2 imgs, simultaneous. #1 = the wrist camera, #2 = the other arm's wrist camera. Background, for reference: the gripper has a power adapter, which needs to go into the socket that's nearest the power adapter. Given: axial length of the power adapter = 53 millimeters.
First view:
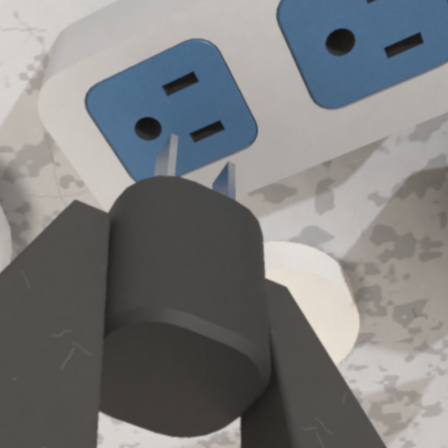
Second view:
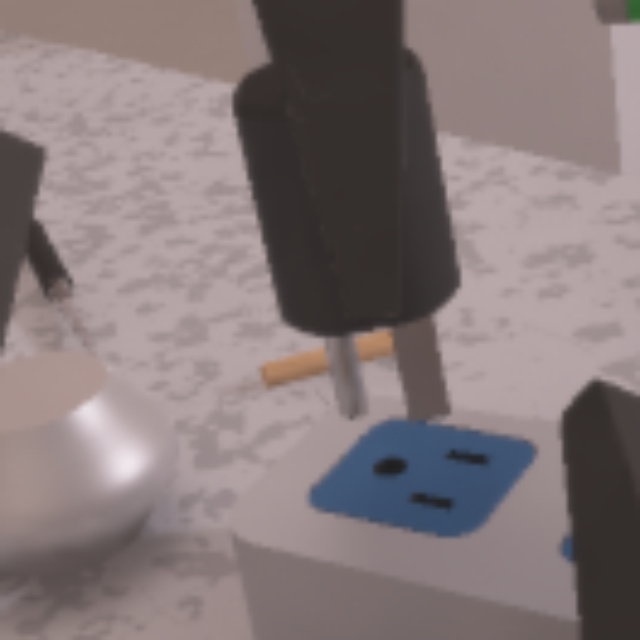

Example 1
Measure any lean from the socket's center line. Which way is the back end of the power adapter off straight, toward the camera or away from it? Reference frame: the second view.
Away from the camera, by 2°.
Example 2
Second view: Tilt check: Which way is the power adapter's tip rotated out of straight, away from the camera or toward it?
The tip is rotated 2° toward the camera.
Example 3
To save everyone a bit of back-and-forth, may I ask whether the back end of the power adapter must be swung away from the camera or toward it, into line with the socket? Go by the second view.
Toward
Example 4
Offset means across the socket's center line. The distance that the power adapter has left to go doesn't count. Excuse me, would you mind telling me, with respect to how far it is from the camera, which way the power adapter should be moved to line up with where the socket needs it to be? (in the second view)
Farther from the camera
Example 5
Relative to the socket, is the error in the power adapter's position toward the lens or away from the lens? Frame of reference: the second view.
Toward the lens
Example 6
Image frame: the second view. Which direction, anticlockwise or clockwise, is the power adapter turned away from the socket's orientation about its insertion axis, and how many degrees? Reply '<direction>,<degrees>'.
anticlockwise,35
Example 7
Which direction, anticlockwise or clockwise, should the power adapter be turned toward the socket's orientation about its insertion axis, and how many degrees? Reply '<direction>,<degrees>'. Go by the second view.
clockwise,35
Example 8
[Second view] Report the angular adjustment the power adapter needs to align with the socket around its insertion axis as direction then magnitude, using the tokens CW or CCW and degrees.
CW 35
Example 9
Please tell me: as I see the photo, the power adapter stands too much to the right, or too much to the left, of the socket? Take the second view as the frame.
Too much to the left
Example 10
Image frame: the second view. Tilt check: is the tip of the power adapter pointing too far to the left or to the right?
right
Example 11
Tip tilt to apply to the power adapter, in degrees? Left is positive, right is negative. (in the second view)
+2°
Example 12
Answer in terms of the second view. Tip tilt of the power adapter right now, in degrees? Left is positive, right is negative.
-2°
